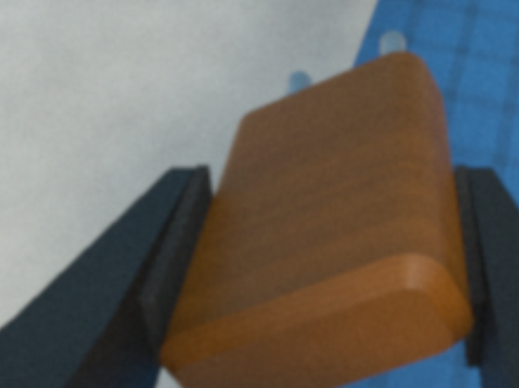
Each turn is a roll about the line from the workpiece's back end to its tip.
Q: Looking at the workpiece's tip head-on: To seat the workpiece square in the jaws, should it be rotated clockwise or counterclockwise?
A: counterclockwise
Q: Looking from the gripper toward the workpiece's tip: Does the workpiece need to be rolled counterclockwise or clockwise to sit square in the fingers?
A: clockwise
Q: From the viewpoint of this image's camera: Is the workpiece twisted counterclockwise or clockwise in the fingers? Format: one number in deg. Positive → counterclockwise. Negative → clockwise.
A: 25
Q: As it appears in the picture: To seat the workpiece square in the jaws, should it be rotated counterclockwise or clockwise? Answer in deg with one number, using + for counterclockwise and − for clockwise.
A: -25
